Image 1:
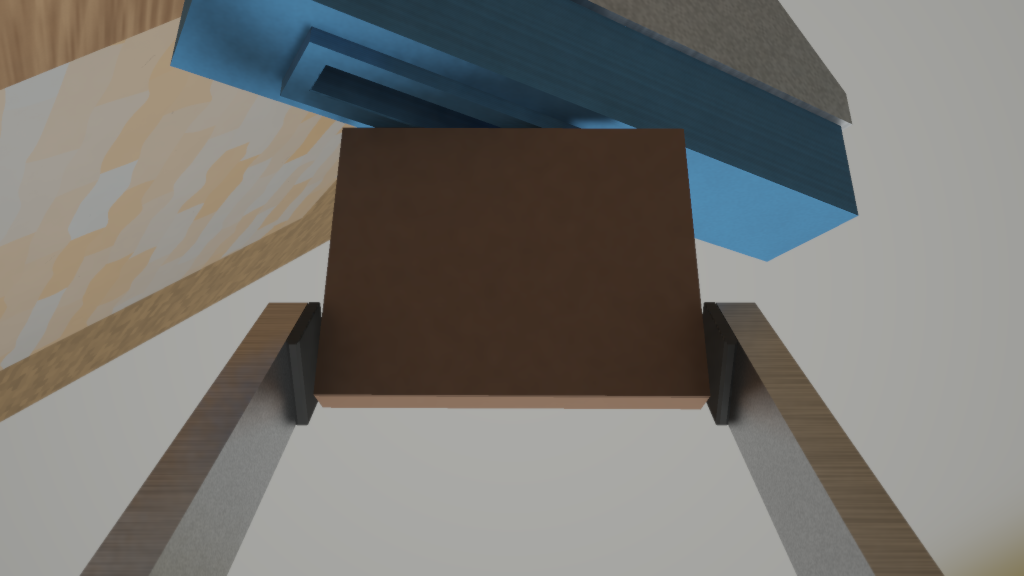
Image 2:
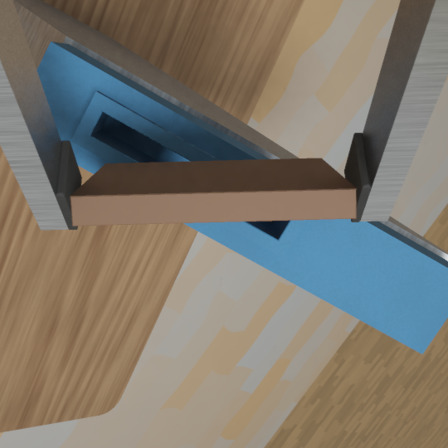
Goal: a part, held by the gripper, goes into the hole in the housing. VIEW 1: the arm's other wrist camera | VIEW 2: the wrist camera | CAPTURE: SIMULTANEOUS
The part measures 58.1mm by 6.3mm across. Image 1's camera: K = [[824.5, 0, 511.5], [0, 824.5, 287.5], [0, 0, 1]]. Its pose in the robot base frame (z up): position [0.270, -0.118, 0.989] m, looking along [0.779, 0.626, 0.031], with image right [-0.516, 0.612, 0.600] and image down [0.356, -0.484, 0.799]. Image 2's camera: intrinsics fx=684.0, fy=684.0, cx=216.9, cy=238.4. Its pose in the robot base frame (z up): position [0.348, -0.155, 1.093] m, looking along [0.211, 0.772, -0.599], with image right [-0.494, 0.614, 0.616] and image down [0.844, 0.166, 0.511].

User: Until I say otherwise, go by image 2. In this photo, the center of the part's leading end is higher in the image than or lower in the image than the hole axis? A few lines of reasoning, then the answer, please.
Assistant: Leading end at x=213, y=172, hole at x=192, y=177
Gap along the axis ≈ 1.7 mm
Pushed straight in, it lands at x=213, y=171
Its miss has a component of 6.3 px toward the top of the picture
Scale that way ≈ 3.63 px/mm
Offset = 6.3 / 3.63 = 1.7 mm
=> Higher
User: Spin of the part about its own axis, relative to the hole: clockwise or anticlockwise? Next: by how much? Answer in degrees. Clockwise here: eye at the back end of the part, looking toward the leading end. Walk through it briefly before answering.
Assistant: Across its leading end, its midline runs from x=106, y=174 to x=321, y=169
Matched to the hole, that would run from x=118, y=118 to x=305, y=223
So it's rolled about 31° anticlockwise
=> Anticlockwise, 31 deg
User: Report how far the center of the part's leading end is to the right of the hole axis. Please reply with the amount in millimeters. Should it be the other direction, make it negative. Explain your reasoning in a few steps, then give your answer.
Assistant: Leading end at x=213, y=172, hole at x=192, y=177
Gap along the axis ≈ 1.7 mm
Pushed straight in, it lands at x=213, y=171
Its miss has a component of 21.2 px to the right
Scale that way ≈ 3.66 px/mm
Offset = 21.2 / 3.66 = 5.8 mm
=> 5.8
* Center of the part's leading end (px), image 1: x=513, y=138
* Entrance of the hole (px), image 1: x=479, y=135
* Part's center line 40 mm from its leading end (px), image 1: x=512, y=355
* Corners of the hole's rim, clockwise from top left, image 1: x=325, y=65, x=625, y=173, x=602, y=190, x=310, y=90
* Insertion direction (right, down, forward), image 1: [0.00, -0.91, 0.42]
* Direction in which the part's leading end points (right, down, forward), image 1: [0.00, -0.91, 0.42]
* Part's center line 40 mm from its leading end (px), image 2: x=213, y=200
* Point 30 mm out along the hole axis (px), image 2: x=188, y=198
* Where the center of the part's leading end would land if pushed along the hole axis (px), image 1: x=513, y=129
